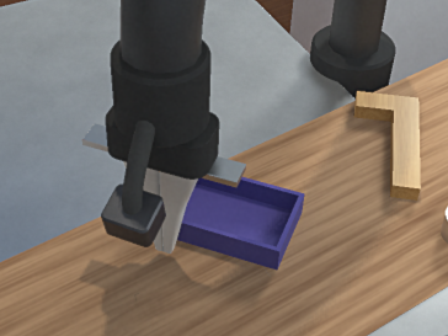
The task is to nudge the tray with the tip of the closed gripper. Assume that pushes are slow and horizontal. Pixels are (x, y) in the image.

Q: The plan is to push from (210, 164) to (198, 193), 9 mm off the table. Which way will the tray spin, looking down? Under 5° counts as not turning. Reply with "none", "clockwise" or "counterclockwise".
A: counterclockwise
